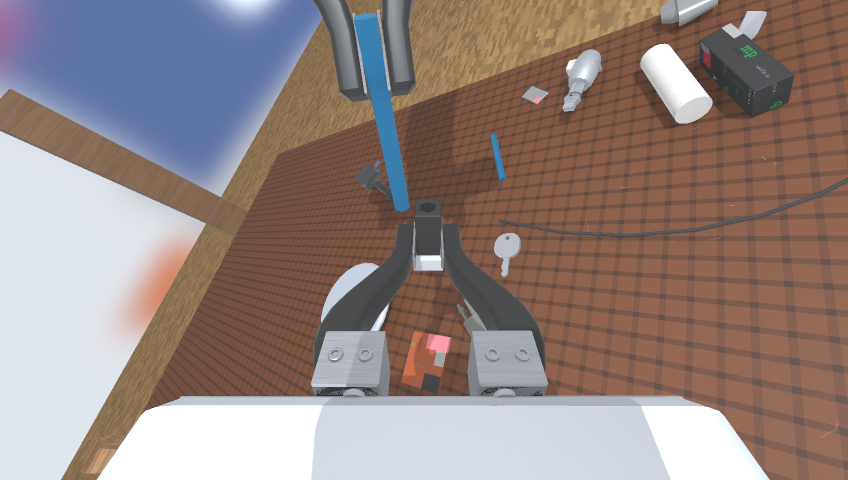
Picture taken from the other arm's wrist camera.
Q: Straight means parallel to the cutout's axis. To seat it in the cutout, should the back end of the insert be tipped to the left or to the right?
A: right
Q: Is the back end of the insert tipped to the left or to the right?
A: left
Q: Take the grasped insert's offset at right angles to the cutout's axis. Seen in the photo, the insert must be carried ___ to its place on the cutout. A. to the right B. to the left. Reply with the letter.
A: A
